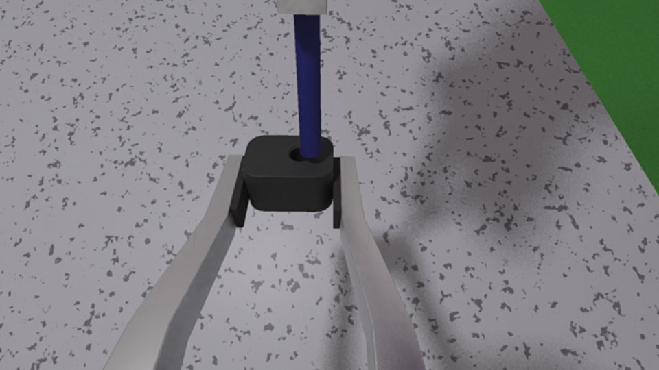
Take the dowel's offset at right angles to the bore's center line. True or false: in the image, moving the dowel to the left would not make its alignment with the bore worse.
True
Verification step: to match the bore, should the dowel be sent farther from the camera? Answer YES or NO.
YES
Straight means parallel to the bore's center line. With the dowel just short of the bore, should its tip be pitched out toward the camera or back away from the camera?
Back away from the camera
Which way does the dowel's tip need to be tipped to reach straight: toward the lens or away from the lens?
Away from the lens, by 12°.
